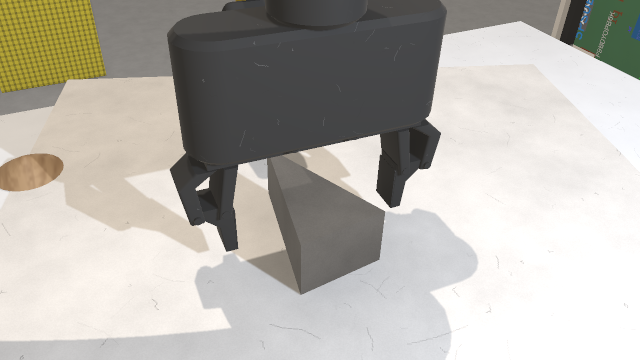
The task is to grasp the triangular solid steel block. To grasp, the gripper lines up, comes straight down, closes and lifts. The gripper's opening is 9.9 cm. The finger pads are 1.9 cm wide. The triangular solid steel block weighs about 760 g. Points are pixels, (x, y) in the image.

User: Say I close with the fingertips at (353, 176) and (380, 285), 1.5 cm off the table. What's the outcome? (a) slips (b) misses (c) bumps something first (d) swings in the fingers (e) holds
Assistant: a
